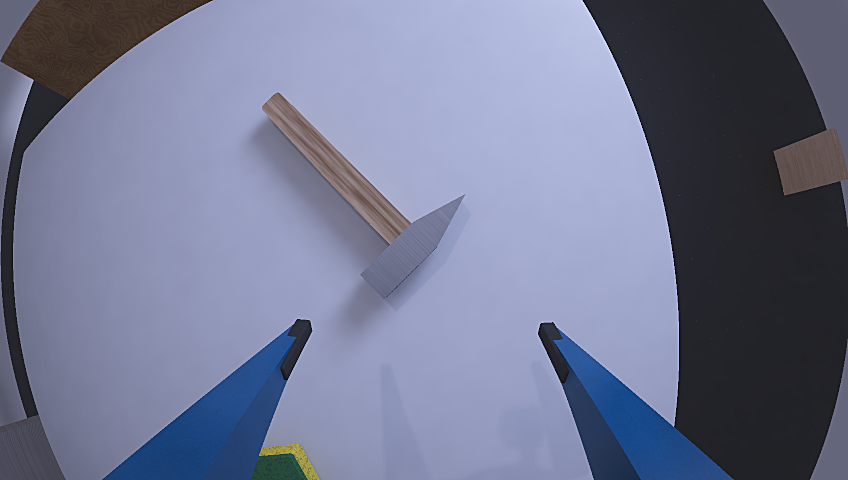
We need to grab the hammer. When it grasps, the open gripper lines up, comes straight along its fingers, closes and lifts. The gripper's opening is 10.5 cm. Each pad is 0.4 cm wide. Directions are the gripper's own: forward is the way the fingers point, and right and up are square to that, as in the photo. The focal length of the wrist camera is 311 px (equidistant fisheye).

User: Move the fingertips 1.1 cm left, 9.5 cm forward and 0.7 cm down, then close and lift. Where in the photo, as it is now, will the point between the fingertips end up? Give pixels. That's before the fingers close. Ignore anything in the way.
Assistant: (411, 260)

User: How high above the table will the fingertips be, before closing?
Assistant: 0.6 cm

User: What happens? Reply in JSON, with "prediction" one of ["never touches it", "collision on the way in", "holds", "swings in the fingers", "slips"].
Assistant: {"prediction": "holds"}

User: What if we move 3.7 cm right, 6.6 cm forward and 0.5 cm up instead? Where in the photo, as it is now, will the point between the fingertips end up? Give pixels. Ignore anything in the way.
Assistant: (484, 262)

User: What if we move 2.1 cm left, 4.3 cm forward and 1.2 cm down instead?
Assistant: (390, 302)
